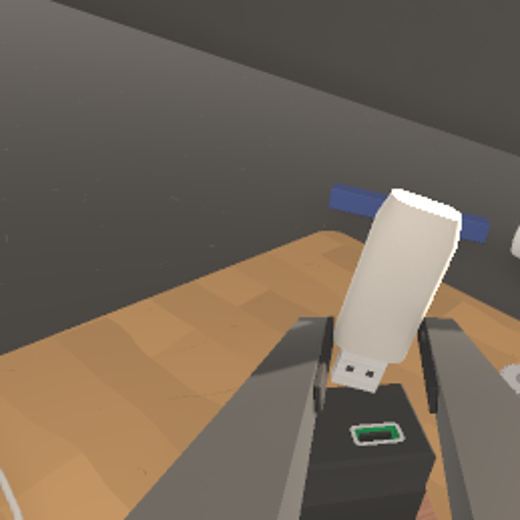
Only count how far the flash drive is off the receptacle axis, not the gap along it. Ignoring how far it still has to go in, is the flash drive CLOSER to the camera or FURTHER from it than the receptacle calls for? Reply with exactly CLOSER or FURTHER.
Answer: CLOSER

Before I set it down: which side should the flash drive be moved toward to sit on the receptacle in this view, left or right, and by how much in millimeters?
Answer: Right, 9.8 millimeters

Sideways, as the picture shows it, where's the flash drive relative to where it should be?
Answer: Too far left

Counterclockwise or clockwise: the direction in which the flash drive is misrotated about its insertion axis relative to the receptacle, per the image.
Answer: clockwise

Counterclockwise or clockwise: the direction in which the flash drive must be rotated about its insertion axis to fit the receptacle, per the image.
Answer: counterclockwise

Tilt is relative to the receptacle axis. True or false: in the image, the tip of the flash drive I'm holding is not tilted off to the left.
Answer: False

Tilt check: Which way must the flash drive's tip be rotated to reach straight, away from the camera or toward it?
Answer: The tip must be rotated 4° away from the camera.

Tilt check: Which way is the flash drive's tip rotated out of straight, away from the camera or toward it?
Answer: The tip is rotated 4° toward the camera.

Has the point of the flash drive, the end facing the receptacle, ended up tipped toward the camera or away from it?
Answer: Toward the camera
